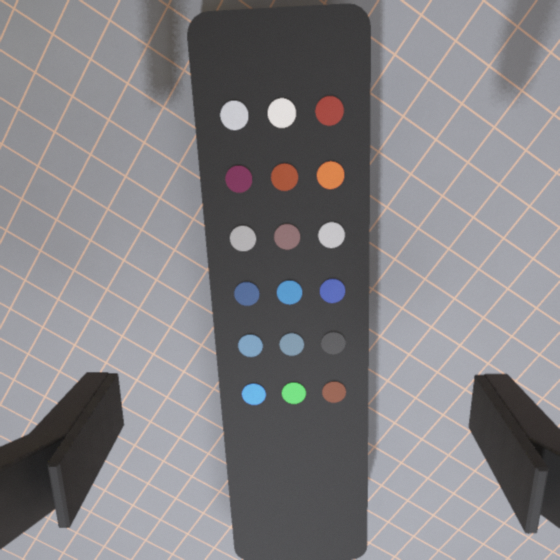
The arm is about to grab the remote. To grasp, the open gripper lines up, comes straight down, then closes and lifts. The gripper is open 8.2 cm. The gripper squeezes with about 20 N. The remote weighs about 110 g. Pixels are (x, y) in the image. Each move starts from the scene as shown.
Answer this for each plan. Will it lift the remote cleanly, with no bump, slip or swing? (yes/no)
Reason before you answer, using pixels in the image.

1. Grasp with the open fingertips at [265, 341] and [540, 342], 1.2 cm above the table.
Way in: a finger hits the remote at [262, 327].
Answer: no

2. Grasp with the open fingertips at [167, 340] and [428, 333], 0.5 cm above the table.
Way in: clear.
The fingers overlap it by 1.3 cm from their tips.
Width at the pads: 4.4 cm
Once gripped, the pads press on it head-on.
Weight: about 110 g
Center of mass: [291, 319], 0.7 cm horizontally from the middle of where it's gripped
The pads can hold that.
Answer: yes
